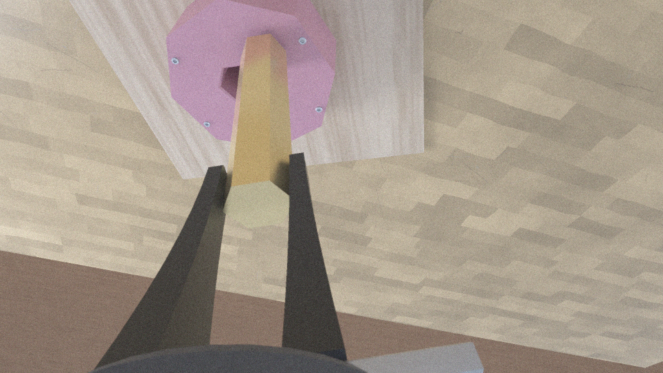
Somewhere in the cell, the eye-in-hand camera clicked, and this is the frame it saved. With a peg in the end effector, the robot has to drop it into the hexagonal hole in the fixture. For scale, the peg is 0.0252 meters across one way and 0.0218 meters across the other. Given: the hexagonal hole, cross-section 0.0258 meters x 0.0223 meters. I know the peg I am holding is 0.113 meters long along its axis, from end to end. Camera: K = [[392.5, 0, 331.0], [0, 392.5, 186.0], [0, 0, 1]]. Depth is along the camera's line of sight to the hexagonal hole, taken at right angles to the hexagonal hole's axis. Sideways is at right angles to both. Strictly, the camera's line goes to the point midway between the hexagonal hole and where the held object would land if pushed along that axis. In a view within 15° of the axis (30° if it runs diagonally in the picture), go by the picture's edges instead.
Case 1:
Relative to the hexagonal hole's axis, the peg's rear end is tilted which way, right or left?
right

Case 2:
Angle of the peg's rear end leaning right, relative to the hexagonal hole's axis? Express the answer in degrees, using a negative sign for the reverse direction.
6

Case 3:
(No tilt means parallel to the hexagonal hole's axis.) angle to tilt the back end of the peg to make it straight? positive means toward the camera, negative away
-5°

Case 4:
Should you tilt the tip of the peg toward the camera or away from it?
toward

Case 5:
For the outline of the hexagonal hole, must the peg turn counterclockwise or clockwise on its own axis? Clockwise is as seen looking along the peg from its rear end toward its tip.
counterclockwise

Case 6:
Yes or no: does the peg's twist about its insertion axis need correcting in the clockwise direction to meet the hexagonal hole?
No

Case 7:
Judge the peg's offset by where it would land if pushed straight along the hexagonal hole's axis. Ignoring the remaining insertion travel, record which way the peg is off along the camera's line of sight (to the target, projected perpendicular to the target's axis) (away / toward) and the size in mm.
Toward, 26.1 mm

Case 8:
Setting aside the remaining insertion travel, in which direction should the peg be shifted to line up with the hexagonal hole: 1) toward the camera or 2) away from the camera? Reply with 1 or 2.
2
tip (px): (263, 54)
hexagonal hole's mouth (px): (240, 84)
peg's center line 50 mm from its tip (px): (261, 104)
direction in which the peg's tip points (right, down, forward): [-0.11, -0.70, 0.71]
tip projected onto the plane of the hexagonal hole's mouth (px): (264, 51)
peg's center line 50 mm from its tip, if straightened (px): (247, 108)
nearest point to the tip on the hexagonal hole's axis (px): (239, 87)
